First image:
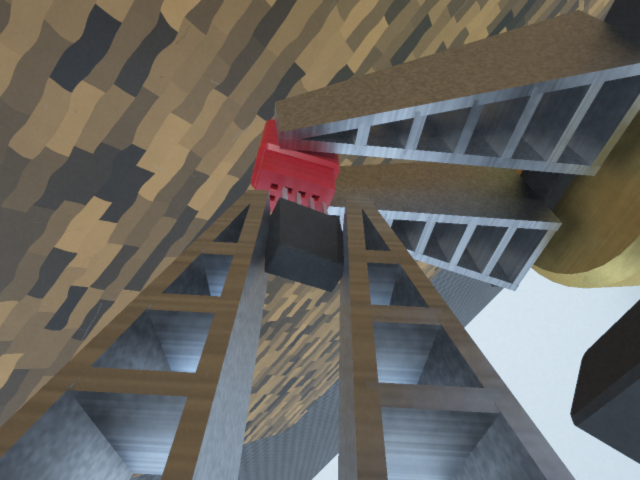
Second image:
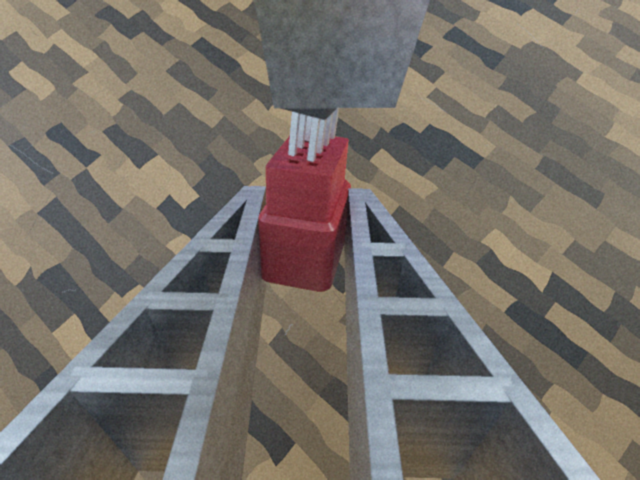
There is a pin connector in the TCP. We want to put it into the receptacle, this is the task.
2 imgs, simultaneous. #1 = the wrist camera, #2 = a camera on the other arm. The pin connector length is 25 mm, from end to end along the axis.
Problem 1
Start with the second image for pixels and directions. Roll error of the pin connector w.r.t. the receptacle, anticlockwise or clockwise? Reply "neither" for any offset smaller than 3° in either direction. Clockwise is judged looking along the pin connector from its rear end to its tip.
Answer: Clockwise
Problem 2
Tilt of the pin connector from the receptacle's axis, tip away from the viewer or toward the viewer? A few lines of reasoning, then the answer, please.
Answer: If it were straight, the pin connector would be seen about 69° from end-on
It's seen about 65° from end-on
Its rear end leans 69 - 65 = 4° toward the viewer, so its tip points away from the viewer
So: Away
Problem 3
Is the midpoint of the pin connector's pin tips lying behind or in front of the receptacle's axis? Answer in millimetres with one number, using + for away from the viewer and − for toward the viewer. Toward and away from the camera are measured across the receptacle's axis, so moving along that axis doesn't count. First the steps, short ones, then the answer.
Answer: The second image: tip at (312, 145), receptacle at (310, 151)
The first image: tip at (301, 202), receptacle at (292, 198)
Let g be the gap along the axis, d the offset away from the second image's camera, and s the offset to the right in the second image
s ≈ 0.4 mm
In the second image it looks 1.1 mm out along the axis: 0.93 g + 0.38 d = 1.1
In the first image it looks 2.1 mm across the axis (right is positive): -1.0 d = 2.1
Solving: g = 2.0 mm, d = -2.1 mm
So: -2.1
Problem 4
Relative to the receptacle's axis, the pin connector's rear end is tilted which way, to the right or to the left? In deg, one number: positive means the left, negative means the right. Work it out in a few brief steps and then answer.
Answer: Tip at (312, 145)
10 mm back along its center line: (319, 89)
If it were straight, that would be at (315, 88)
The difference has a component of 4.4 px to the right
At about 6.01 px/mm, that's 4.4 / 6.01 = 0.7 mm
Its rear end leans asin(0.7 / 10) = 4° that way, so its tip points to the left
So: -4
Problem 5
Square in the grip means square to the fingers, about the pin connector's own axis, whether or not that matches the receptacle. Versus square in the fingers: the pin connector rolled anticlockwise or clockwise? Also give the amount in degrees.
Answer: Clockwise, 24°
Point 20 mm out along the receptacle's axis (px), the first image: (288, 252)
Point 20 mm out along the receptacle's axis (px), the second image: (314, 33)
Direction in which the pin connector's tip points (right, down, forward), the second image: [-0.12, 0.78, 0.62]
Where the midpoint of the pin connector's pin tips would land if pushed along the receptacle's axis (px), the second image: (312, 156)
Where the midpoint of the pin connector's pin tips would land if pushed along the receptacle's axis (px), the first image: (301, 197)
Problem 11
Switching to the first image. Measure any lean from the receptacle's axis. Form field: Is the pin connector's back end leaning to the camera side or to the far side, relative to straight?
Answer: The back end leans 4° to the camera side.
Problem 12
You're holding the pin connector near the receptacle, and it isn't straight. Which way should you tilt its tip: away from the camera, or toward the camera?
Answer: toward
